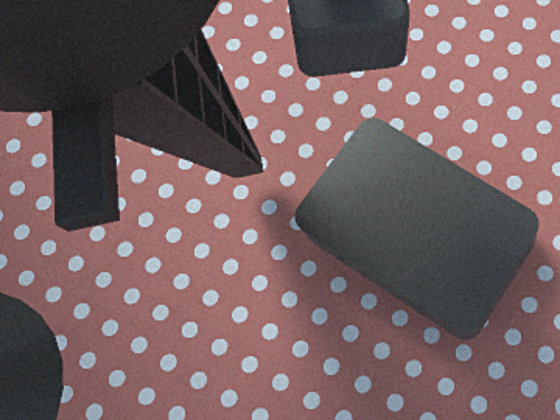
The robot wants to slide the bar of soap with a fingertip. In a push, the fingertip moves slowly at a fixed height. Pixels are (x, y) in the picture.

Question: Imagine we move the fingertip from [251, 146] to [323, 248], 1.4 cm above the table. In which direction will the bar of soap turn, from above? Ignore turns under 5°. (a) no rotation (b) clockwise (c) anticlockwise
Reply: c

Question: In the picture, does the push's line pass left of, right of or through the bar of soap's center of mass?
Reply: Left of it

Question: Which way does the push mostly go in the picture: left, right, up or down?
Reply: down
